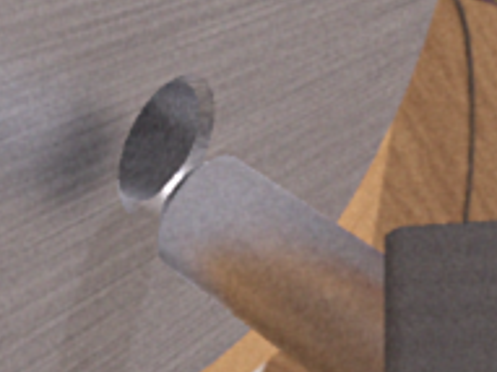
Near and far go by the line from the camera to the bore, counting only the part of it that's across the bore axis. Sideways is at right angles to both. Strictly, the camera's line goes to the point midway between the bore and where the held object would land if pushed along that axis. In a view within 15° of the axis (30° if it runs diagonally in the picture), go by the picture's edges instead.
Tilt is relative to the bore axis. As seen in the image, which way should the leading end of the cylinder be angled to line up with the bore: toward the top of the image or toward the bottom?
bottom

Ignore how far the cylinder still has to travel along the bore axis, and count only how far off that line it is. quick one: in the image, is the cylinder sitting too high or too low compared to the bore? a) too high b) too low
b

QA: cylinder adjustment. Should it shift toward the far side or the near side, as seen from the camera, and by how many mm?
Far side, 2 mm

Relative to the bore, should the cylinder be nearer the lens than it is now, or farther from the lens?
Farther
